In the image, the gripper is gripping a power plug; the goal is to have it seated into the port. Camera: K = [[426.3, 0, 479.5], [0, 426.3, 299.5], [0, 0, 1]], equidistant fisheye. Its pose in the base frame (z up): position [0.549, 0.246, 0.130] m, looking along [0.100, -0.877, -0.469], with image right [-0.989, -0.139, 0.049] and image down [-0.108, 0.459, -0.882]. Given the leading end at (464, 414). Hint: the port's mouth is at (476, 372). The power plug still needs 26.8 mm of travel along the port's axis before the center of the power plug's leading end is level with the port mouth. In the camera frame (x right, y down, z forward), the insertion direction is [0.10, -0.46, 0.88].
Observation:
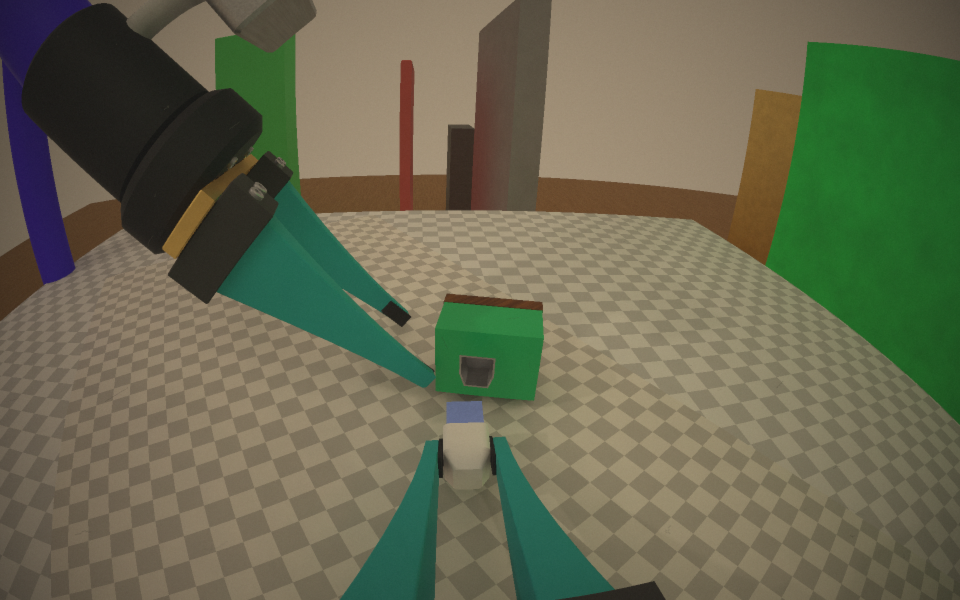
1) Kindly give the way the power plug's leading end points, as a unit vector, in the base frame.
[0.20, -0.98, 0.03]

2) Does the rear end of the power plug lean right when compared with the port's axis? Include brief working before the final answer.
Leading end at (464, 414)
30 mm back along its center line: (467, 478)
If it were straight, that would be at (452, 476)
The difference has a component of 15.4 px right
At about 3.1 px/mm, that's 15.4 / 3.1 = 5.0 mm
Its rear end leans asin(5.0 / 30) = 10° that way, so its leading end points left
So: Yes

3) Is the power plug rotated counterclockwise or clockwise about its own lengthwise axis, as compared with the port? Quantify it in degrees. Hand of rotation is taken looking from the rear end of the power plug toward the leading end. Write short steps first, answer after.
Across its leading end, its midline runs from (446, 415) to (481, 414)
Matched to the port, that would run from (446, 414) to (481, 414)
So it's rolled about 2° counterclockwise
So: 2° counterclockwise

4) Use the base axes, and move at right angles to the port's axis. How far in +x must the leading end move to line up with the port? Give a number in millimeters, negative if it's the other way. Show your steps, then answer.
Move right ≈ 1.9 mm, along [-0.99, -0.04, -0.10]
Move away from the camera ≈ -0.1 mm, along [0.10, 0.00, -1.00]
x: 1.9 × -0.99 + -0.1 × 0.1 = -1.9 mm
So: -1.9

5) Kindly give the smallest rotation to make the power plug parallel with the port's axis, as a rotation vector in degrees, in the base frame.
[2, 0, -9]

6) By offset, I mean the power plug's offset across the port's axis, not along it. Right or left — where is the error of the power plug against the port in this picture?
Left

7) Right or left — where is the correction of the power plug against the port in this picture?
Right

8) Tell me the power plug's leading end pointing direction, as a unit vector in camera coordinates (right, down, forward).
[-0.06, -0.50, 0.86]

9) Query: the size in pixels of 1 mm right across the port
2.4

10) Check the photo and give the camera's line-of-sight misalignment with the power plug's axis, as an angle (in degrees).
45

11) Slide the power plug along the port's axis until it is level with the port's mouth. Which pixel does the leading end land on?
(472, 371)
